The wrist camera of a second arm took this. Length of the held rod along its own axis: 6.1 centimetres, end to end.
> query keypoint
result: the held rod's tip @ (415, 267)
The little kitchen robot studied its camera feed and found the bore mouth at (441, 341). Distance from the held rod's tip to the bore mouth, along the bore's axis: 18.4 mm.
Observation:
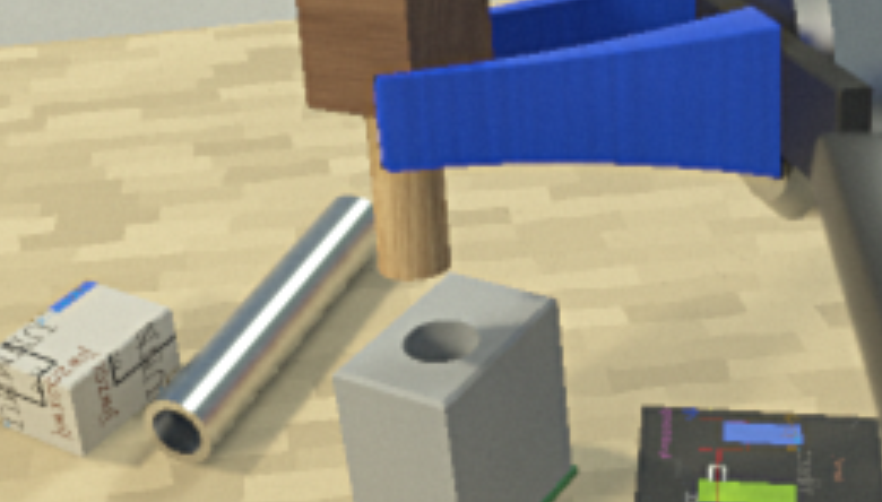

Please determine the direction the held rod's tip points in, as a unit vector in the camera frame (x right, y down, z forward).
[0.08, 0.92, 0.37]

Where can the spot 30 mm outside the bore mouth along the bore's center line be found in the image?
(424, 213)

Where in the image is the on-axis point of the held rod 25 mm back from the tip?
(405, 147)

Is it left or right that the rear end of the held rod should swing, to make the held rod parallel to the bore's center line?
left

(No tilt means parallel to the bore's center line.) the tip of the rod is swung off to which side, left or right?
left

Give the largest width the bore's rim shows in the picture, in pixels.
78 px

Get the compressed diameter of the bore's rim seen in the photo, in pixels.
43 px

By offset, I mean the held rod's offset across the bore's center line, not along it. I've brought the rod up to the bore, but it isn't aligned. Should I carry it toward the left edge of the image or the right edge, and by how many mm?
The right edge, 3.2 mm

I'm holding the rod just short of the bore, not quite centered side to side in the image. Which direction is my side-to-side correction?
Rightward.

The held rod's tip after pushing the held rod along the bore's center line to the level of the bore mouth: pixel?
(425, 344)

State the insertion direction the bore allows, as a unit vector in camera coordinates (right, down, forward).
[0.12, 0.85, 0.52]

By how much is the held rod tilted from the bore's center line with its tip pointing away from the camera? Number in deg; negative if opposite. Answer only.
-9

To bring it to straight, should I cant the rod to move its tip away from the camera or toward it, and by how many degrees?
Tip away from the camera, 9°

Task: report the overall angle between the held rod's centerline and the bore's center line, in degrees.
10°
